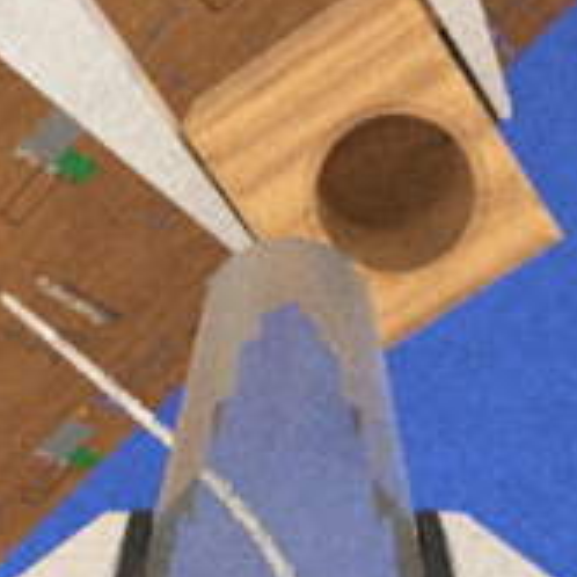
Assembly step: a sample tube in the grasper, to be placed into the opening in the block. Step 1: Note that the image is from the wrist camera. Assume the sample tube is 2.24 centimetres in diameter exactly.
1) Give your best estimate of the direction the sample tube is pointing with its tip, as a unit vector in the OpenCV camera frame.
[0.03, -0.32, 0.95]
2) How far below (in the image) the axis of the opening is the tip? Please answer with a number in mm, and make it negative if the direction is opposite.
11.1
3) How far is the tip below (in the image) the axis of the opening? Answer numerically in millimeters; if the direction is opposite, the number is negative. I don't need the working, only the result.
11.1
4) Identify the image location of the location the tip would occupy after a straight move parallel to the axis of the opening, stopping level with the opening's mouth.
(288, 270)
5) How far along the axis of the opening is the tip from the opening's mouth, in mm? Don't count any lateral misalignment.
Unclear when looking along the axis: roughly 16 to 39 mm. A look from the side would settle it.
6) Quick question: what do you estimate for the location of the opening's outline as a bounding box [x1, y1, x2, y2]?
[315, 115, 476, 276]
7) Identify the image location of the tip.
(289, 318)
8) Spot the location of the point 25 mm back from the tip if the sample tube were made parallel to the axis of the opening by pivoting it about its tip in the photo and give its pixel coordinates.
(289, 372)
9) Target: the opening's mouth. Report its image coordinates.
(396, 197)
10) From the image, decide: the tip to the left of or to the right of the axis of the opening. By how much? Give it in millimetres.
15.6 mm left
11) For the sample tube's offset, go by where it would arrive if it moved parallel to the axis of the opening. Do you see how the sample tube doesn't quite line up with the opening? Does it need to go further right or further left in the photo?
It needs to go further right.
